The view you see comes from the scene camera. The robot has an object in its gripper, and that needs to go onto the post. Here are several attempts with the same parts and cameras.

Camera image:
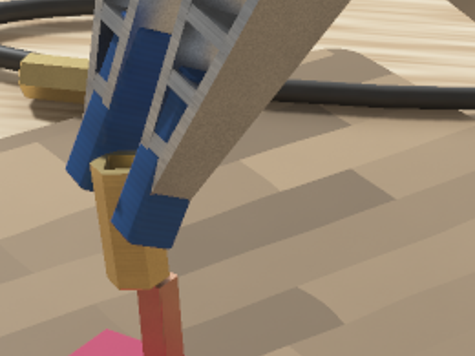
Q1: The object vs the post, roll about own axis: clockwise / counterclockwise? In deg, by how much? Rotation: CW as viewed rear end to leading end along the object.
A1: 30° counterclockwise

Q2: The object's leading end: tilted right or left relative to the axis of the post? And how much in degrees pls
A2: 2° right

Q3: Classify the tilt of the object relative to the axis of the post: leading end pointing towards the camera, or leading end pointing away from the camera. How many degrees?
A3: 3° towards

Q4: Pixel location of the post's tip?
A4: [156, 277]

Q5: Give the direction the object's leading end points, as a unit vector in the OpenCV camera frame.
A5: [-0.01, 0.86, 0.52]

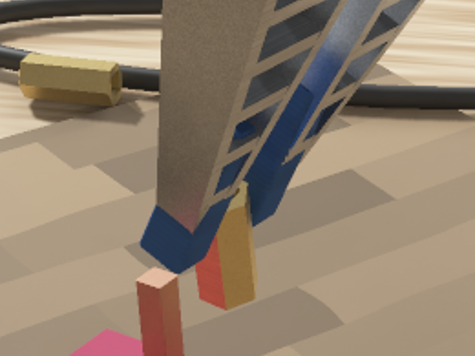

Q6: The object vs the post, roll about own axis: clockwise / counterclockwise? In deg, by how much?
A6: 0°

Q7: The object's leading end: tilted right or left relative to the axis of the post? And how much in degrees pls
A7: 3° right

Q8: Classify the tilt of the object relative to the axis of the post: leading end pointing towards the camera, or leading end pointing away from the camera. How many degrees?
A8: 13° away

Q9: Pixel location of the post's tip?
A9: [156, 277]

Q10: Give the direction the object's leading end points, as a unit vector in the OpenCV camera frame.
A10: [-0.06, 0.68, 0.73]

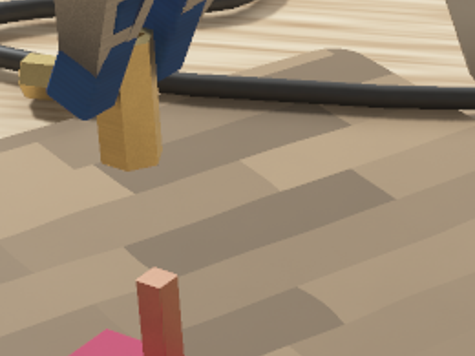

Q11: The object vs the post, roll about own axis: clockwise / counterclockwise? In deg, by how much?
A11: 0°

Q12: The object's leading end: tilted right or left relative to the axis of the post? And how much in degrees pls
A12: 0°

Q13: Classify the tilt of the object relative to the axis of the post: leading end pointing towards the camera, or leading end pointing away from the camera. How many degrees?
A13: 1° towards

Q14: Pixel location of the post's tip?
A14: [156, 277]

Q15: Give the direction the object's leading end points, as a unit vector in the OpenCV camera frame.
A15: [-0.06, 0.84, 0.55]

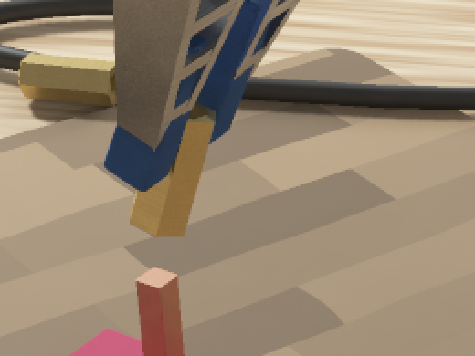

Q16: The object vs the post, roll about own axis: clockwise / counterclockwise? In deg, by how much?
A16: 4° counterclockwise

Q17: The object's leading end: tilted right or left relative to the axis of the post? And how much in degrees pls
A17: 17° left

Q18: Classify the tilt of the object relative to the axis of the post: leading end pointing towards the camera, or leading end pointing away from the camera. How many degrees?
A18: 2° towards

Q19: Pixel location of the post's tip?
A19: [156, 277]

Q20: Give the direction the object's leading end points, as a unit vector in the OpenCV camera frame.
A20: [-0.34, 0.84, 0.43]

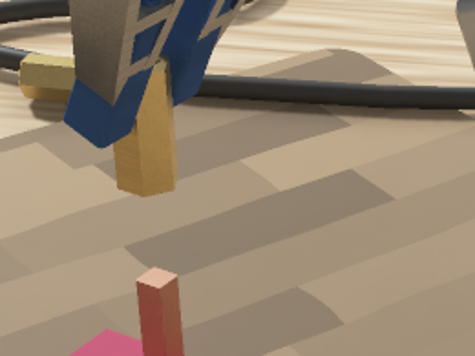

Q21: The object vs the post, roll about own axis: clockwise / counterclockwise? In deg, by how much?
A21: 0°

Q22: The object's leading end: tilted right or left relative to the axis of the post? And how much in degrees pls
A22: 0°

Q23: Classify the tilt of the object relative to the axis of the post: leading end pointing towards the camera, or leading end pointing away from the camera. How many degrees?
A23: 0°

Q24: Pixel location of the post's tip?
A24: [156, 277]

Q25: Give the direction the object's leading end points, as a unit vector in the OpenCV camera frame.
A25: [-0.06, 0.83, 0.55]

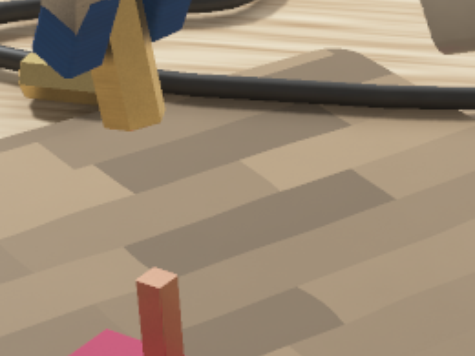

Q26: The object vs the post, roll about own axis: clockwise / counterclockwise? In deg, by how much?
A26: 1° counterclockwise

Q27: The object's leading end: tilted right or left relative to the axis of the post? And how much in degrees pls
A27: 7° right

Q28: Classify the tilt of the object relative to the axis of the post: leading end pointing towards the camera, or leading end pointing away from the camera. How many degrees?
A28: 6° towards

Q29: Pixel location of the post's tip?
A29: [156, 277]

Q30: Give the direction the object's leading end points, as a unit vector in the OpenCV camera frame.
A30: [0.08, 0.87, 0.49]

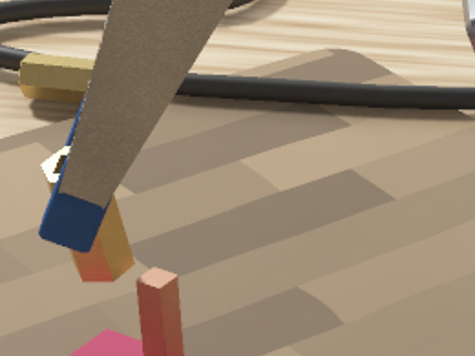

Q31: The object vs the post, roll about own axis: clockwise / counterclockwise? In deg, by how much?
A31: 24° counterclockwise

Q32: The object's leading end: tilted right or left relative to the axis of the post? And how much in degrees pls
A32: 9° right

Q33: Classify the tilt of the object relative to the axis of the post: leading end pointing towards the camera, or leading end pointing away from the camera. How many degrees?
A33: 8° away

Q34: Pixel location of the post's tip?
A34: [156, 277]

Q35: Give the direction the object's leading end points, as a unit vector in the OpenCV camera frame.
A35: [0.05, 0.72, 0.69]

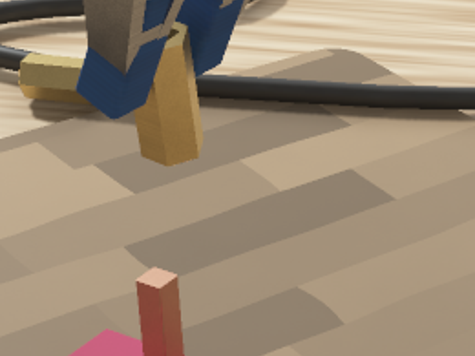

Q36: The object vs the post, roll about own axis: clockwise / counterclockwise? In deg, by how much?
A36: 3° clockwise

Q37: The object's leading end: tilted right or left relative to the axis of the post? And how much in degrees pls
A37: 4° right

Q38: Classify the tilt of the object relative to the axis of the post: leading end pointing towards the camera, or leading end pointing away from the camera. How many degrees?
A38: 8° away

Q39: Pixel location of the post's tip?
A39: [156, 277]

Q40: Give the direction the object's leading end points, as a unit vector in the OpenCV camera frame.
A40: [-0.03, 0.73, 0.68]
